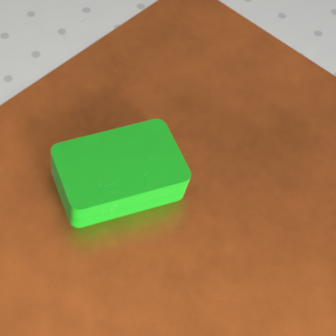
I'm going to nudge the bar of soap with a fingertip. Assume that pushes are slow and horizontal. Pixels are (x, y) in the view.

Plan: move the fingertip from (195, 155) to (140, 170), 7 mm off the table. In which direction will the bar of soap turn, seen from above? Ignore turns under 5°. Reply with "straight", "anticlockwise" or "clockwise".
straight
